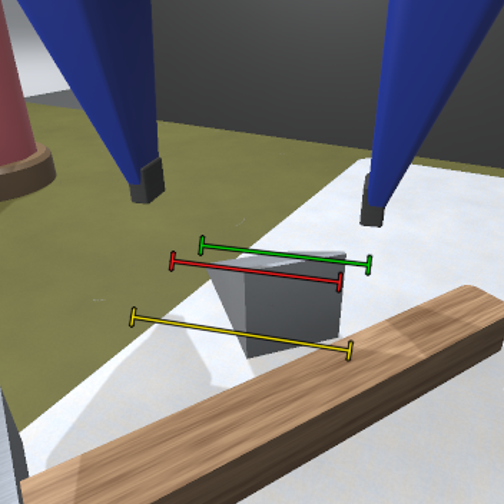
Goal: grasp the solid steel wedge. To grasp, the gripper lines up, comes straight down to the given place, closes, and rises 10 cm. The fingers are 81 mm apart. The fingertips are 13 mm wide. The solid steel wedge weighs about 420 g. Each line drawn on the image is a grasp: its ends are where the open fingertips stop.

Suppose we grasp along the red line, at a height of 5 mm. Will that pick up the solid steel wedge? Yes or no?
No
